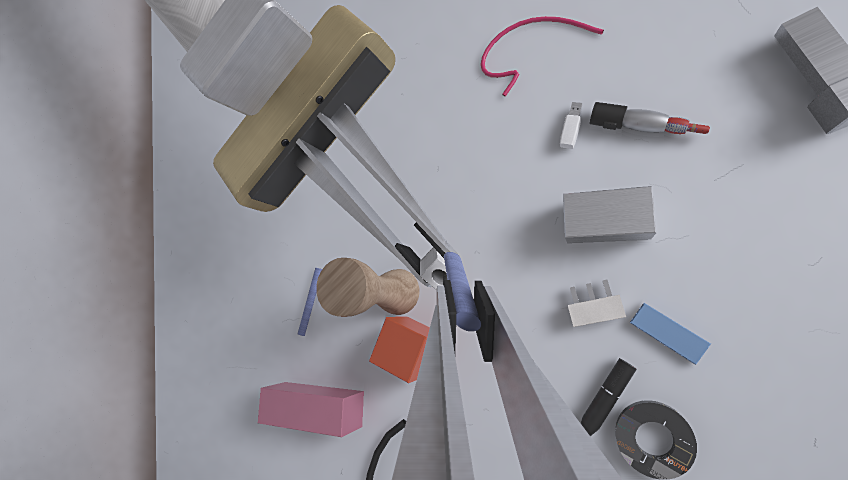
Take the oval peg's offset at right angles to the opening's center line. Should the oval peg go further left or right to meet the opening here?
left
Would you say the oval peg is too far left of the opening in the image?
No
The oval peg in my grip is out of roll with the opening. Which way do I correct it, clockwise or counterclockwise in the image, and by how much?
Clockwise, by 17°.
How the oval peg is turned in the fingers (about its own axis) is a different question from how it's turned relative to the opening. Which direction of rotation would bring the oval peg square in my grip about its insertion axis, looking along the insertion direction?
Counterclockwise
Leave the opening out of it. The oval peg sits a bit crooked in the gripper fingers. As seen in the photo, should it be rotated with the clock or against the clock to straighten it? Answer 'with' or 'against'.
against
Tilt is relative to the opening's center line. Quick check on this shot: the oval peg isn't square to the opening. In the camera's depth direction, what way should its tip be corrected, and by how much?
Toward the camera, 2°
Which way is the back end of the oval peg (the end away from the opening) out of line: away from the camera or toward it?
Toward it
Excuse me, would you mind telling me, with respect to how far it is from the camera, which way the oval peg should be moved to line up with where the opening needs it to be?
Farther from the camera
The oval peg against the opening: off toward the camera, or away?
toward the camera
